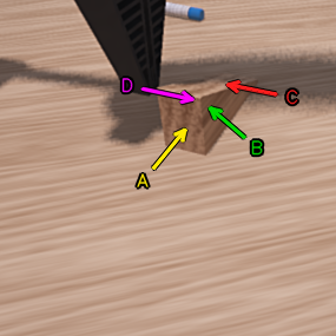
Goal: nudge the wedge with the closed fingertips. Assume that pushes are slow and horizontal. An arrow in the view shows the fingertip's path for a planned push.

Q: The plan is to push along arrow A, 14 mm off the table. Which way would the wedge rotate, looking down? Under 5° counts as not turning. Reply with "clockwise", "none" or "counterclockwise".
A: none
